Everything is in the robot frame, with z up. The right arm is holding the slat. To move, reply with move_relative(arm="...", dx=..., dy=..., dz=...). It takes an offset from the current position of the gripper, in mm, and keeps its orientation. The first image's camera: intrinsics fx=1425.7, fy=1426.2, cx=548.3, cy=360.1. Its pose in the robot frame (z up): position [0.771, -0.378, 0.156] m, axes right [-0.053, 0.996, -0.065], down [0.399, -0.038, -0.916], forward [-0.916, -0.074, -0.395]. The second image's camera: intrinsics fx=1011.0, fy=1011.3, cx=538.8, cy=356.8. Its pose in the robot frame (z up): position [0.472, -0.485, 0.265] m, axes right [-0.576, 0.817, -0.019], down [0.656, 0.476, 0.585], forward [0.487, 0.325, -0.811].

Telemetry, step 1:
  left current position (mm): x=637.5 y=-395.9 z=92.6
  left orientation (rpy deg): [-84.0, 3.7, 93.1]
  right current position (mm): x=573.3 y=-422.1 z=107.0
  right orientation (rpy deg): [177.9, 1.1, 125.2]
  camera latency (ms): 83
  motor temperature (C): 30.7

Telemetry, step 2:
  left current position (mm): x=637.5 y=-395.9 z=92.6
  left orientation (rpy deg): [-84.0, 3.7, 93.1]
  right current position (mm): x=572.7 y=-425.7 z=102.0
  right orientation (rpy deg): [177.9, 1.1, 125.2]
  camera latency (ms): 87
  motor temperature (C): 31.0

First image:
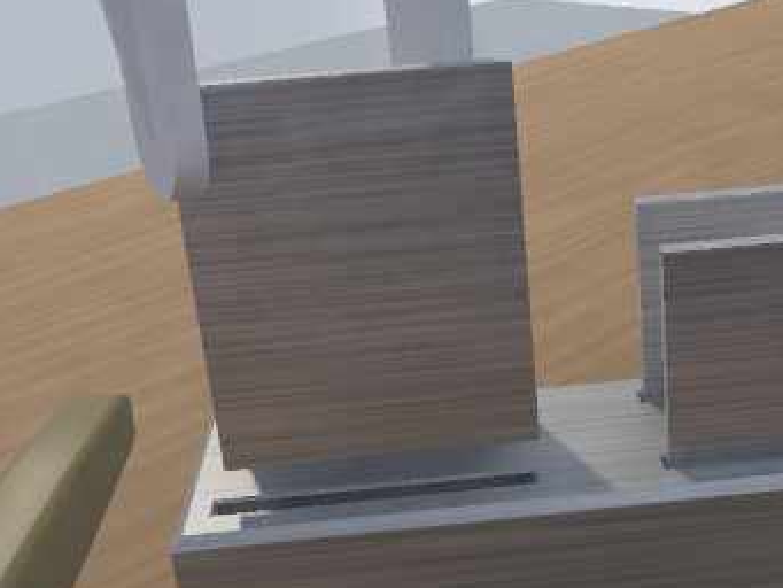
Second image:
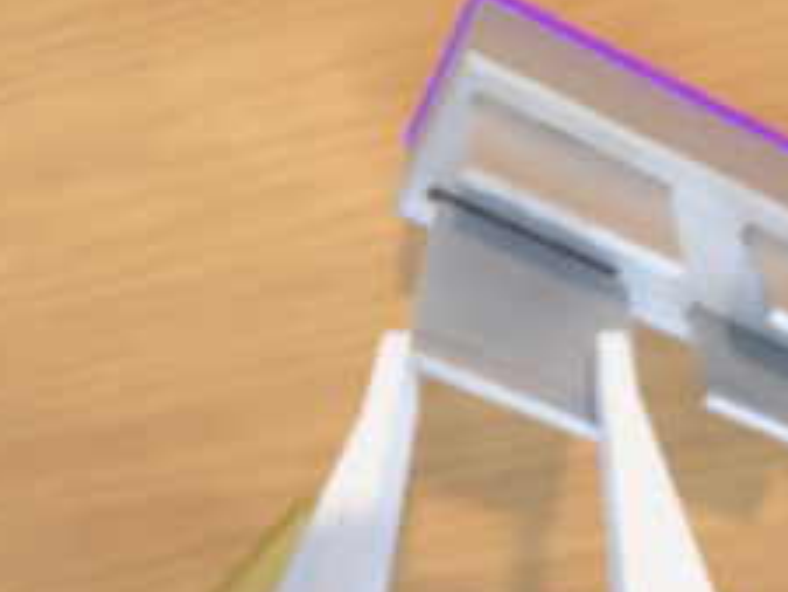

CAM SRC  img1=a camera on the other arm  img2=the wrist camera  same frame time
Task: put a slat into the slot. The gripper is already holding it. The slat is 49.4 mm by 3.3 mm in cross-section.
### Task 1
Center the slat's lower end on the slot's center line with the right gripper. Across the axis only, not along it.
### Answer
move_relative(arm="right", dx=1.8, dy=-1.7, dz=0.0)
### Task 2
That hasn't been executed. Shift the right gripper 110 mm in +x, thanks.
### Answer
move_relative(arm="right", dx=110.0, dy=0.0, dz=0.0)
